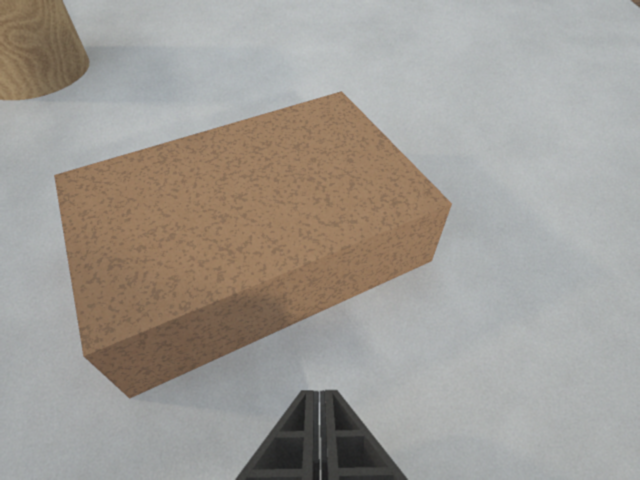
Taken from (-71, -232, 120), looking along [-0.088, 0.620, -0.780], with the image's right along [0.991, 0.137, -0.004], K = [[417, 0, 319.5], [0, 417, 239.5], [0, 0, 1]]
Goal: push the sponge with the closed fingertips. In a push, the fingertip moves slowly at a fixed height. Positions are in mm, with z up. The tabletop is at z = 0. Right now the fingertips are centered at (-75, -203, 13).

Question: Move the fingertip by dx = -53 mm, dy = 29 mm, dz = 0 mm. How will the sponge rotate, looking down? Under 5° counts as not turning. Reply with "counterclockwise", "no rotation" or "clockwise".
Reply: clockwise

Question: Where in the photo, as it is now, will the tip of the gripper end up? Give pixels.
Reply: (157, 294)

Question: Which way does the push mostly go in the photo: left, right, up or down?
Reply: left

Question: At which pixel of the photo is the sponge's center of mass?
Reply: (252, 220)
